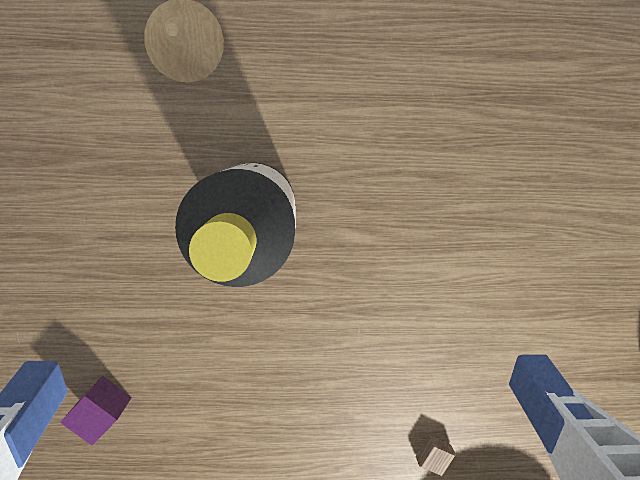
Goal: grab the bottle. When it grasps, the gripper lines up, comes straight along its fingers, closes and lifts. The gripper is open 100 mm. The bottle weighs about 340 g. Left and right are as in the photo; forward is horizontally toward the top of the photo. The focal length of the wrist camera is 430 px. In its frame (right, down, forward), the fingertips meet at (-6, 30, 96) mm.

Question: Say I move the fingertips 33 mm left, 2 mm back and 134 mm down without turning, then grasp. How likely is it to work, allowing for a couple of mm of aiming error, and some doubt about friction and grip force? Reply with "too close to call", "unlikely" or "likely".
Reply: likely
